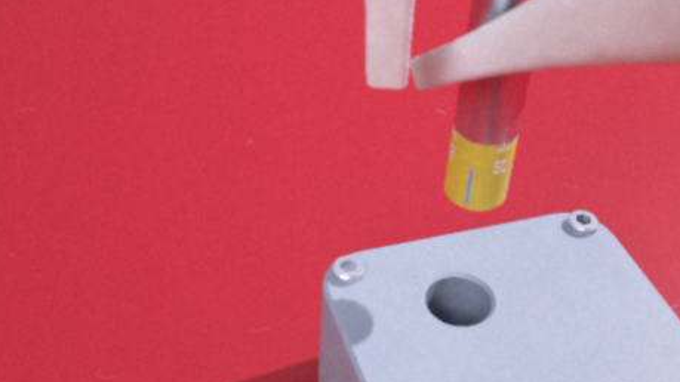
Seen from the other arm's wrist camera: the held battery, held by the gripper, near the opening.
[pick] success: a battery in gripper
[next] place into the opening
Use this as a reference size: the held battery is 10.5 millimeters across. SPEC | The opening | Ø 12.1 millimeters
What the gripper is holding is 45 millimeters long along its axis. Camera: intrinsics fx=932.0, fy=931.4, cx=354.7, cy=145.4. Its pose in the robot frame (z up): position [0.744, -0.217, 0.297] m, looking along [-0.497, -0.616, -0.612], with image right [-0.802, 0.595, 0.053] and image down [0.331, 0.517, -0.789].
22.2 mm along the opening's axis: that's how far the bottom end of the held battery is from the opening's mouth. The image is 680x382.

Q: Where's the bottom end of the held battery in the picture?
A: x=474, y=191
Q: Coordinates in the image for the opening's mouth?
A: x=458, y=298
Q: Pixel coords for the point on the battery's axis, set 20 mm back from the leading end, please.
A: x=491, y=94
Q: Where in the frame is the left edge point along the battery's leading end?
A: x=445, y=186
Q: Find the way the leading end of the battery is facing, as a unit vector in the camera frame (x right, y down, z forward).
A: [-0.05, 0.79, 0.61]
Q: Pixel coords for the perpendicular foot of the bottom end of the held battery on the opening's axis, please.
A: x=474, y=206
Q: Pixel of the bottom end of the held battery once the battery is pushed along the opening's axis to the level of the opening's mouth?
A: x=458, y=283
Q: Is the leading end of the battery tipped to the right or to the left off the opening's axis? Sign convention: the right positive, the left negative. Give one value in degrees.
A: 0.0
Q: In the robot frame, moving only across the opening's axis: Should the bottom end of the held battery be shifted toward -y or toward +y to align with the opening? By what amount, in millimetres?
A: 3 mm +y
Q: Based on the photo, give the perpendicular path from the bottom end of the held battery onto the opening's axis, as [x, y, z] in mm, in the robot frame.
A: [2.6, 2.8, 0.0]
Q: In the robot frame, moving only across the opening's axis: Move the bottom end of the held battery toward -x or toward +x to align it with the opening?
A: +x
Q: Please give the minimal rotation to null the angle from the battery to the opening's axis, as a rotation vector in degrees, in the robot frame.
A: [0, 0, 0]
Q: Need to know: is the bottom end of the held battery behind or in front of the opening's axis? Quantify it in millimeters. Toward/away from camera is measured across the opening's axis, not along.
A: 4 mm behind
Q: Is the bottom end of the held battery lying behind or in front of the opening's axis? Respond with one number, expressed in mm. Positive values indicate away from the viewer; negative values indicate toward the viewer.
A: 4
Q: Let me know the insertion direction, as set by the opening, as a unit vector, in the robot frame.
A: [0.00, 0.00, -1.00]
